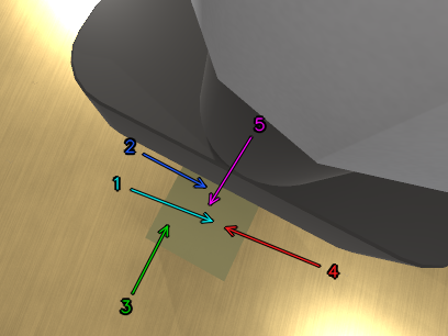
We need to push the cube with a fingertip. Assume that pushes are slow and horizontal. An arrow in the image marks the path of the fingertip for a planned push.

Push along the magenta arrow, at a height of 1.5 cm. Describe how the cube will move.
It slides along with almost no turn.
